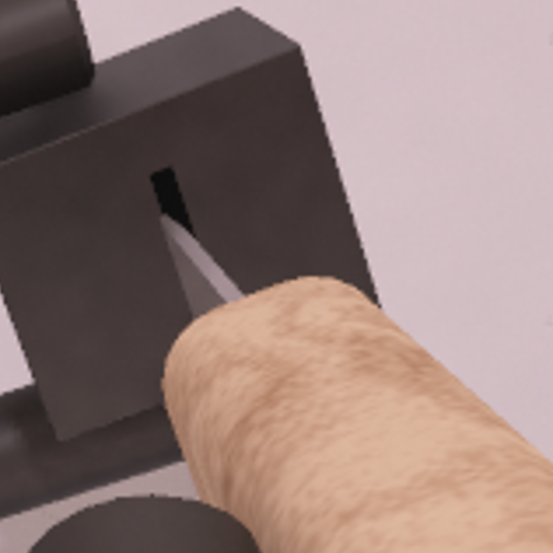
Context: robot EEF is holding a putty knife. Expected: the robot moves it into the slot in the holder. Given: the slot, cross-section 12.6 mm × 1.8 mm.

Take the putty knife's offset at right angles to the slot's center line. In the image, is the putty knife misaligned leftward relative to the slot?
Yes
